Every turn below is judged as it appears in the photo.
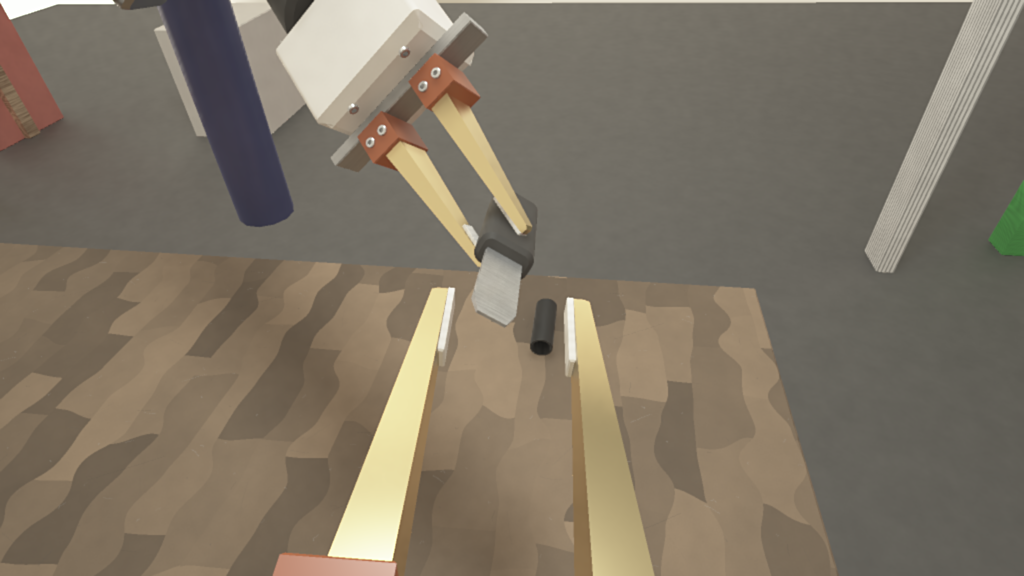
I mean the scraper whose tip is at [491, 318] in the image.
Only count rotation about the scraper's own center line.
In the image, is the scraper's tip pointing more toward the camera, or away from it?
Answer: toward
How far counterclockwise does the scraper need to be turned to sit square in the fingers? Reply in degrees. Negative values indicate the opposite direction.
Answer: -17
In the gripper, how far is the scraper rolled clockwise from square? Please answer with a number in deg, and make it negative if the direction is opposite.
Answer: -17
